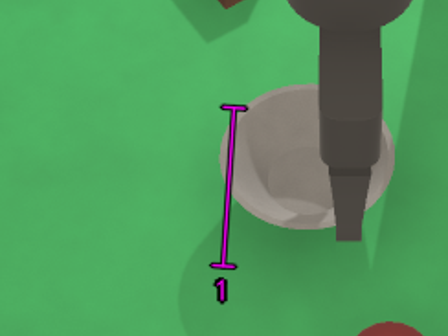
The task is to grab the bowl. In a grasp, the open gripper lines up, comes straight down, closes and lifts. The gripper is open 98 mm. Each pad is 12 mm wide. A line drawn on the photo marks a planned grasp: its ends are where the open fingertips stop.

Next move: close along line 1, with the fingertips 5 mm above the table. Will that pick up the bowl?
No
